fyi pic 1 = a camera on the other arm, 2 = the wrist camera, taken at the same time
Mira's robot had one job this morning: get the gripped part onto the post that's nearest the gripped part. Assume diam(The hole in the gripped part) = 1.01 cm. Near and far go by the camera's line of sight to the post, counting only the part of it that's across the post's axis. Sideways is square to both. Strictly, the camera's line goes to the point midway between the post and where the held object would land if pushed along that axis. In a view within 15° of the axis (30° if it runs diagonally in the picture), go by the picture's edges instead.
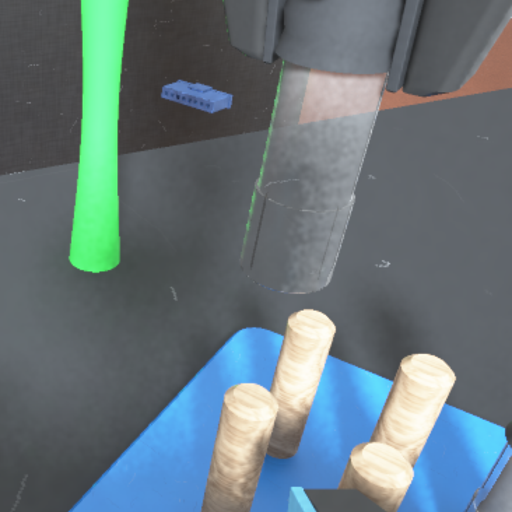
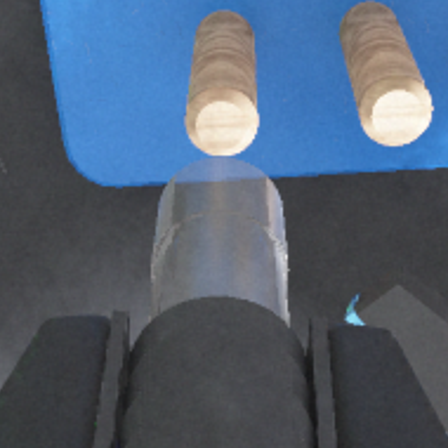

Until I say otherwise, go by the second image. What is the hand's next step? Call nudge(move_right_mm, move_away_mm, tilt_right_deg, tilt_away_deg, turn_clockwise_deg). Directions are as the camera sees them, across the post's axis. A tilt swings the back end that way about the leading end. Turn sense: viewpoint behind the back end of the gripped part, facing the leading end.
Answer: nudge(-0.3, 0.0, 0, 0, 0)
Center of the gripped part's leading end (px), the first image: [284, 269]
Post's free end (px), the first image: [252, 395]
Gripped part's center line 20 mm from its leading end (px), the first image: [315, 144]
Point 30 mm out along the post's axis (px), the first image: [287, 249]
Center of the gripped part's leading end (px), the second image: [220, 214]
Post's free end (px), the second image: [221, 125]
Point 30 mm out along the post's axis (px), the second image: [217, 228]
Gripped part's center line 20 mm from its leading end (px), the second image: [219, 306]
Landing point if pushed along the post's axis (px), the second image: [223, 126]
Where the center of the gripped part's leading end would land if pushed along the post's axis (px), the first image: [253, 396]
